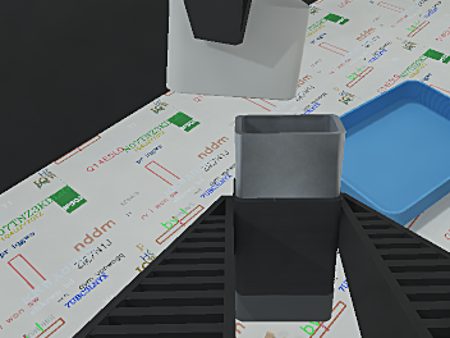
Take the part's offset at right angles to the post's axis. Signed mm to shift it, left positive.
-12 mm
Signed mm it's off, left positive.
12 mm
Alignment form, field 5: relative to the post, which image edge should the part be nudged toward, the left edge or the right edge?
Right edge
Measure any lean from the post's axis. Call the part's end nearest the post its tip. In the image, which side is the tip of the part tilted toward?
Left
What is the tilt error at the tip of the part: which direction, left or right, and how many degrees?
Left, 7°
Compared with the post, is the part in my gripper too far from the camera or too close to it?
It's too far from the camera.
